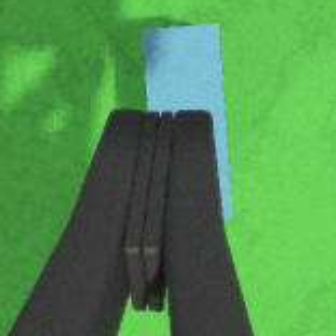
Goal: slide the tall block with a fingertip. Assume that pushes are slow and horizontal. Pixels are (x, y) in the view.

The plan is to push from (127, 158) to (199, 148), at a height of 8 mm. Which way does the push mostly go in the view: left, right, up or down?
right

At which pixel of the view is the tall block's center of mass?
(195, 109)

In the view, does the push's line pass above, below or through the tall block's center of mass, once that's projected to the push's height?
Below it

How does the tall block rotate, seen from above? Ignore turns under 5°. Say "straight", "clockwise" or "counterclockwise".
counterclockwise
